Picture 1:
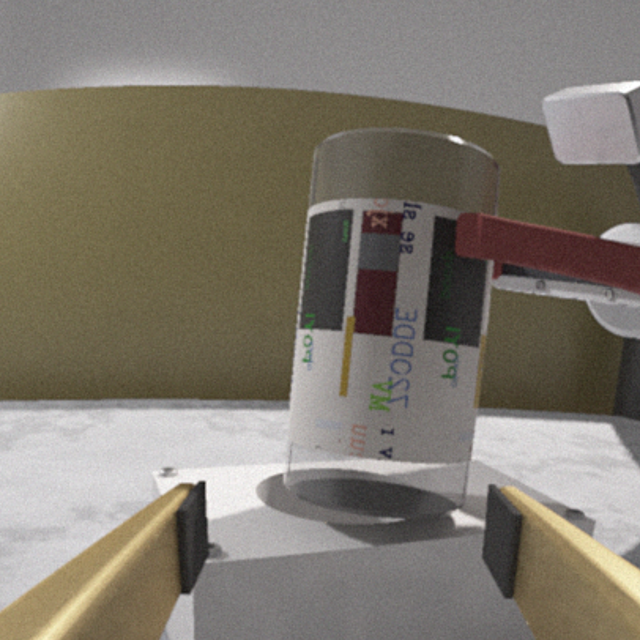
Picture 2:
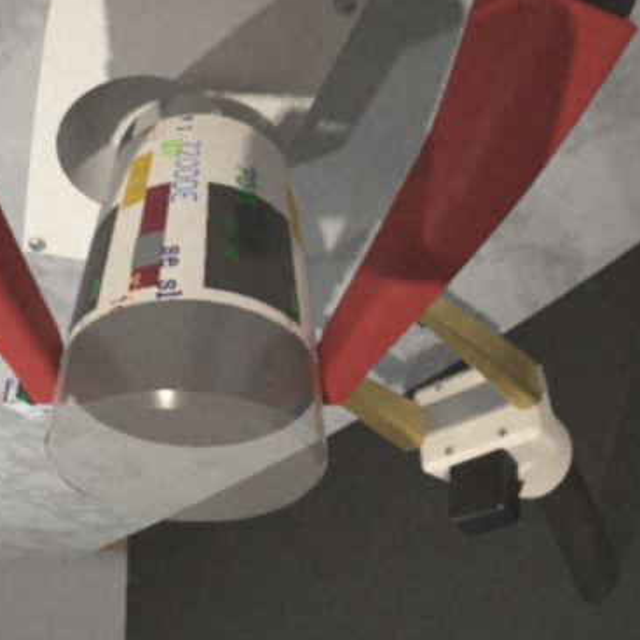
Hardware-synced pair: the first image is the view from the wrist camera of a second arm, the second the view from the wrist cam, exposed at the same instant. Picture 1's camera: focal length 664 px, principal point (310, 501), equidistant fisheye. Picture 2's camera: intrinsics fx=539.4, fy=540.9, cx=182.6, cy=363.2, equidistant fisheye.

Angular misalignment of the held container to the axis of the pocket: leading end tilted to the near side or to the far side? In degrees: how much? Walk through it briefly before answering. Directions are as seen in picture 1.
If it were straight, the held container would be seen about 72° from end-on
It's seen about 78° from end-on
Its tail end leans 78 - 72 = 6° to the far side, so its leading end points to the near side
Answer: near side, 6°

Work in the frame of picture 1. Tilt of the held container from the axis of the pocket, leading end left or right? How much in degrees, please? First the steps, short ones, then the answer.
Leading end at (373, 496)
50 mm back along its center line: (391, 337)
If it were straight, that would be at (386, 337)
The difference has a component of 5.5 px right
At about 3.31 px/mm, that's 5.5 / 3.31 = 1.7 mm
Its tail end leans asin(1.7 / 50) = 2° that way, so its leading end points left
Answer: left, 2°

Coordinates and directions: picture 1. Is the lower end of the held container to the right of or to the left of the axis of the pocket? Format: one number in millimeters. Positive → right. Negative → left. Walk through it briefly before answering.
Leading end at (373, 496), pocket at (341, 492)
Gap along the axis ≈ 5.1 mm
Pushed straight in, it lands at (372, 511)
Its miss has a component of 32.0 px right
Scale that way ≈ 3.02 px/mm
Offset = 32.0 / 3.02 = 10.6 mm
Answer: 10.6

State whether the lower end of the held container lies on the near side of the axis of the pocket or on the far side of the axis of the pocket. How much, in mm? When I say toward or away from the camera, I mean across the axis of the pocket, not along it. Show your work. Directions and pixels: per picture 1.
Picture 1: leading end at (373, 496), pocket at (341, 492)
Picture 2: leading end at (202, 167), pocket at (143, 151)
Let g be the gap along the axis, d the offset away from picture 1's camera, and s the offset to the right in picture 1
s ≈ 10.6 mm
In picture 1 it looks -0.4 mm out along the axis: 0.95 g + 0.31 d - 0.01 s = -0.4
In picture 2 it looks 19.8 mm across the axis (right is positive): -0.83 d + 0.56 s = 19.8
Solving: g = 5.1 mm, d = -16.7 mm
Answer: near side, 16.7 mm
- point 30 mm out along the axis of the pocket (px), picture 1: (347, 406)
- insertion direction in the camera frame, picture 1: [-0.05, 0.94, 0.33]
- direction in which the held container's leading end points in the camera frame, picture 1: [-0.09, 0.97, 0.23]
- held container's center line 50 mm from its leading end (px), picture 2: (196, 271)
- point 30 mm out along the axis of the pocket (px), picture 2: (139, 212)
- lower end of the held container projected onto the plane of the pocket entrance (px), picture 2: (202, 158)

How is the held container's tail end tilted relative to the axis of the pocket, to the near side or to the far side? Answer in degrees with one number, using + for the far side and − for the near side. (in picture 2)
-5

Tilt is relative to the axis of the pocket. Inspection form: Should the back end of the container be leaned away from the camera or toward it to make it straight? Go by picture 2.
The back end should be leaned 5° away from the camera.
